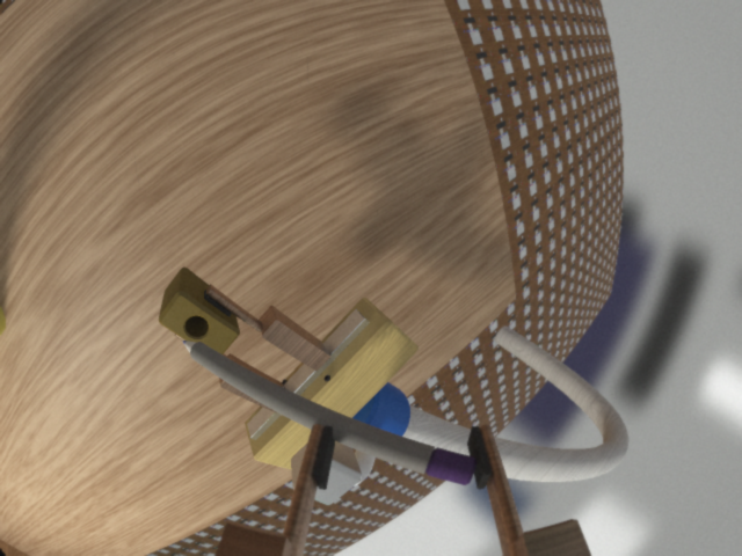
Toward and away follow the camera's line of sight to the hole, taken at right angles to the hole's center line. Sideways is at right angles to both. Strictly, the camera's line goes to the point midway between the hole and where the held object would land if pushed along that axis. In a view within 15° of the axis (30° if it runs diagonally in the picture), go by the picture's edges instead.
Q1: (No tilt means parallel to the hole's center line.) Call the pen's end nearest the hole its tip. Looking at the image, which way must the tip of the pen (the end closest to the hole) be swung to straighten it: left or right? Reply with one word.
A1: right

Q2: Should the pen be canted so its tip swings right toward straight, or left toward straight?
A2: Right

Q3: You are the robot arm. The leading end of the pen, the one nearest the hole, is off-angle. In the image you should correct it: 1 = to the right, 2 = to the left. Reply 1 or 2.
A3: 1

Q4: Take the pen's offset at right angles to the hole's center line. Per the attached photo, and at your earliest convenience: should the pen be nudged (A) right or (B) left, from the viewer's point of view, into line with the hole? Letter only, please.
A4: A

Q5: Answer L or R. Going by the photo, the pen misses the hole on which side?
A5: L

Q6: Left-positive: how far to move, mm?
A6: -7.4 mm
